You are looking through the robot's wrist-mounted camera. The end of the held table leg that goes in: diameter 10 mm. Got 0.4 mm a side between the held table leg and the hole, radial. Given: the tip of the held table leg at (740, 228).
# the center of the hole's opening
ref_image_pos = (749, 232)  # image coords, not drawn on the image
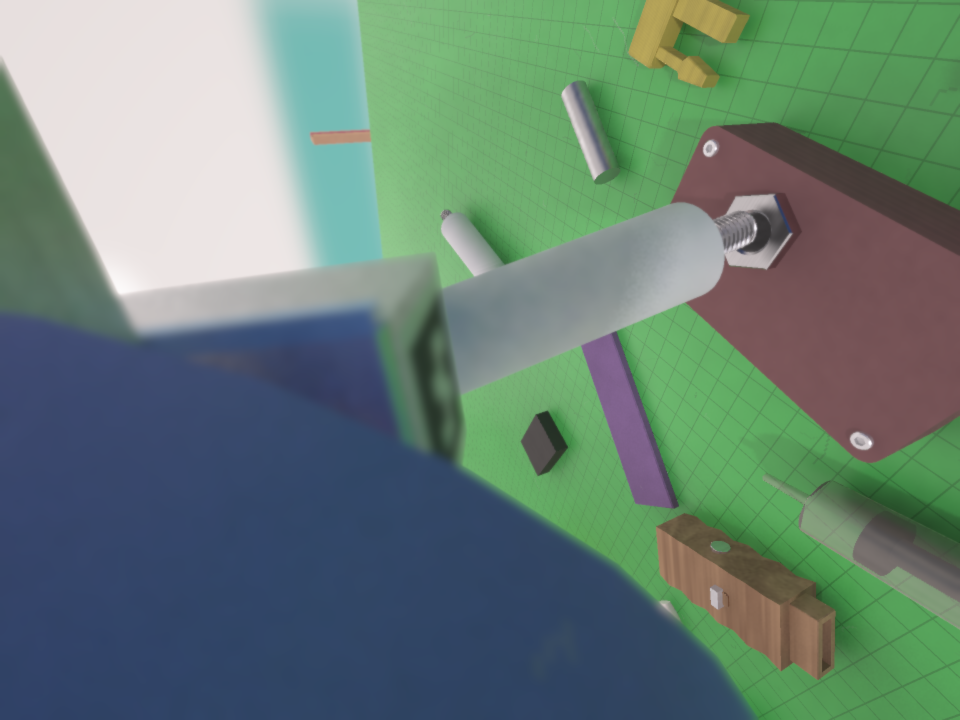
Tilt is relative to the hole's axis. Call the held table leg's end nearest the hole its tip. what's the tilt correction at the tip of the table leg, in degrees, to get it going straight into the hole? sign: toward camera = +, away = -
-2.0°
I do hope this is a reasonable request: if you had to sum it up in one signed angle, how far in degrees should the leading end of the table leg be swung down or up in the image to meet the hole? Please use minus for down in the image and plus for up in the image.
-8.4°
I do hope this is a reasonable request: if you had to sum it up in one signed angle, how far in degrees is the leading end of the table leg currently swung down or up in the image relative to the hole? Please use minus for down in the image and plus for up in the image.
+8.4°
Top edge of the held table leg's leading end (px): (737, 210)
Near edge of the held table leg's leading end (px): (757, 225)
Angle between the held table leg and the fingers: 62.7°
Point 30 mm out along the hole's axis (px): (667, 248)
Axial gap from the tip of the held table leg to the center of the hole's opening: 3.7 mm
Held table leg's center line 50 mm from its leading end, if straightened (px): (589, 255)
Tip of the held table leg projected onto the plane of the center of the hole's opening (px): (750, 226)
